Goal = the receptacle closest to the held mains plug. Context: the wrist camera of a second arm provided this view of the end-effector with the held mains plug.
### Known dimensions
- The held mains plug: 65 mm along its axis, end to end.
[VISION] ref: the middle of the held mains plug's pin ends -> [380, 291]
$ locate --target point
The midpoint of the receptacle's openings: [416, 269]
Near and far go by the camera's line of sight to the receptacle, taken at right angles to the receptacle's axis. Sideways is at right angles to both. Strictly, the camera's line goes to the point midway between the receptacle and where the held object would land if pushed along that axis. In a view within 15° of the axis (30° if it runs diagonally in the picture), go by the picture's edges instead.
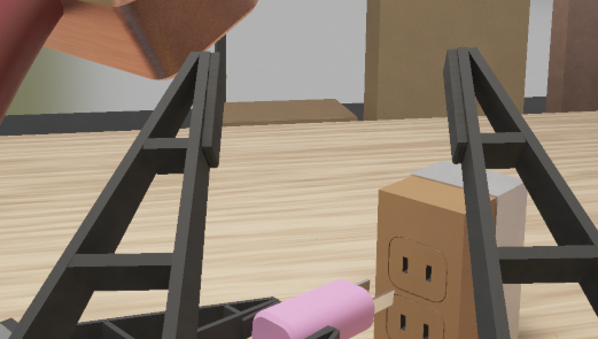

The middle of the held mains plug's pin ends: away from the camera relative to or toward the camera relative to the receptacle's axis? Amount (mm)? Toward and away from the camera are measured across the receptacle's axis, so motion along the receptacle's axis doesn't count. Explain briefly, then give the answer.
Tip at [380, 291], receptacle at [416, 269]
Gap along the axis ≈ 26.7 mm
Pushed straight in, it lands at [415, 270]
Its miss has a component of 1.5 px away from the camera
Scale that way ≈ 1.68 px/mm
Offset = 1.5 / 1.68 = 0.9 mm
So: away, 0.9 mm
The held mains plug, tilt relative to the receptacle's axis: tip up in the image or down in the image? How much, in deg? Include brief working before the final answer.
Tip at [380, 291]
50 mm back along its center line: [300, 328]
If it were straight, that would be at [300, 337]
The difference has a component of 8.3 px up in the image
At about 2.8 px/mm, that's 8.3 / 2.8 = 3.0 mm
Its rear end leans asin(3.0 / 50) = 3° that way, so its tip points down in the image
So: down, 3 deg
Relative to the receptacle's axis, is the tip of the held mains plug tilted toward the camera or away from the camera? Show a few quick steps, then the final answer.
If it were straight, the held mains plug would be seen about 44° from end-on
It's seen about 41° from end-on
Its rear end leans 44 - 41 = 3° toward the camera, so its tip points away from the camera
So: away
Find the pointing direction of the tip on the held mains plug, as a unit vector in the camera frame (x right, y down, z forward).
[0.63, -0.03, 0.77]
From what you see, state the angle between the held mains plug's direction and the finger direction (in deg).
4 deg
